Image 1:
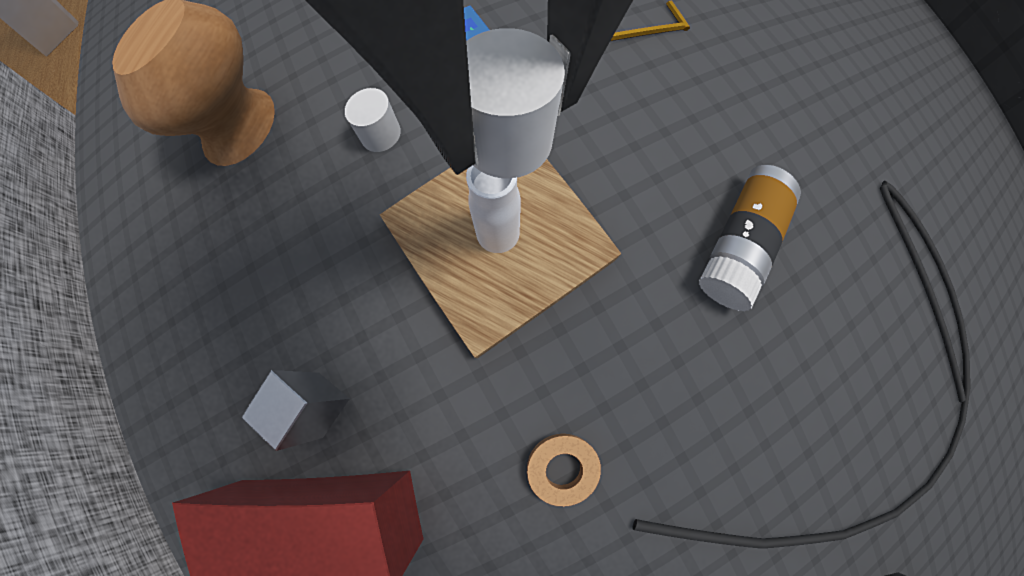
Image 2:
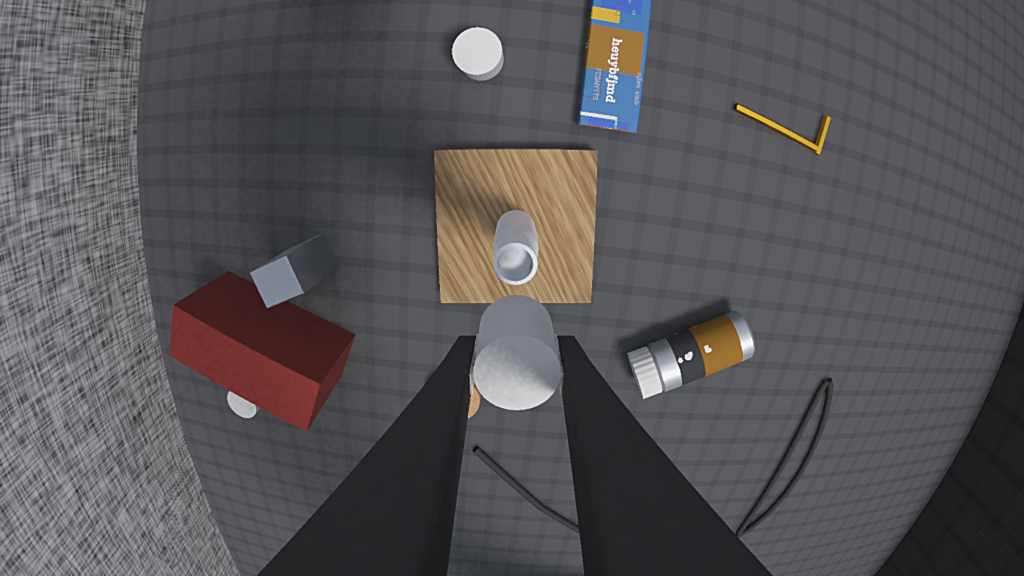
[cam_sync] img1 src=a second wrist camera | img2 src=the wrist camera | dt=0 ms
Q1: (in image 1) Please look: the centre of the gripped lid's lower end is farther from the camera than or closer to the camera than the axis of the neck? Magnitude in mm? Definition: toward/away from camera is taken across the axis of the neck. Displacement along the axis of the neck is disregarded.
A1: 8.1 mm closer
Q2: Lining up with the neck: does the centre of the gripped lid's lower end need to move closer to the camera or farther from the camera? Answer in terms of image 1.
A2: Farther
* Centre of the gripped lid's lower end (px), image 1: (507, 138)
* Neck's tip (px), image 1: (491, 174)
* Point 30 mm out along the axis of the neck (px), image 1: (486, 130)
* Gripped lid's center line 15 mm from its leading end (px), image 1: (506, 106)
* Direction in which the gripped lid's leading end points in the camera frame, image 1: [-0.01, 0.20, 0.98]
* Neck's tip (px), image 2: (515, 264)
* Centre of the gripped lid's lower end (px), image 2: (516, 328)
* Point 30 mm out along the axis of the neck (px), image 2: (515, 290)
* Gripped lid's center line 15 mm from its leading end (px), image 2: (516, 349)
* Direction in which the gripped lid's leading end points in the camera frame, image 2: [0.00, -0.34, 0.94]
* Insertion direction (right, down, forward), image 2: [0.01, -0.34, 0.94]
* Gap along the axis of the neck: 38.7 mm
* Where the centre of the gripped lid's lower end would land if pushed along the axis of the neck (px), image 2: (516, 287)
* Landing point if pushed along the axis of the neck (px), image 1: (508, 195)
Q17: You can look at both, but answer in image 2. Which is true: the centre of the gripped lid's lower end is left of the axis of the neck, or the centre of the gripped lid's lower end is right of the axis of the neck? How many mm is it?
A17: 0.4 mm right
